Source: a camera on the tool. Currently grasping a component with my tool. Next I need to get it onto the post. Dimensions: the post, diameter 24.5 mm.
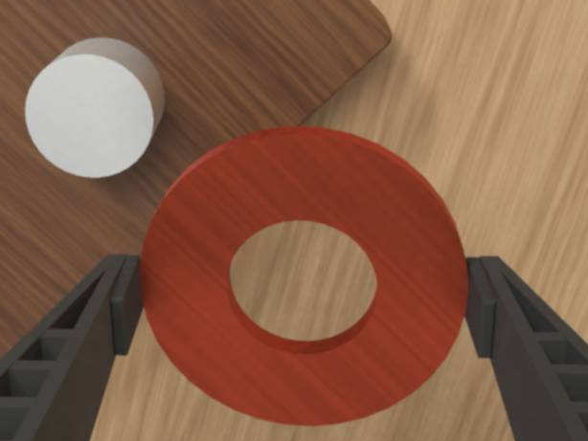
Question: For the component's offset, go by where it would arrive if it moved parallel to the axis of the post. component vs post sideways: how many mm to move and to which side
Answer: 45.3 mm, left
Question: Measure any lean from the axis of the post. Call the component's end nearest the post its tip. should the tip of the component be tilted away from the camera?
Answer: yes
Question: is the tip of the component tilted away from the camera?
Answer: no
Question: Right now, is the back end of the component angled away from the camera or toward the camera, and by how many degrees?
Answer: Away from the camera, 3 degrees
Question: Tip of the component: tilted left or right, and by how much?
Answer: Right by 3°
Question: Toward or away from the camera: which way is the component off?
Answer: Away from the camera
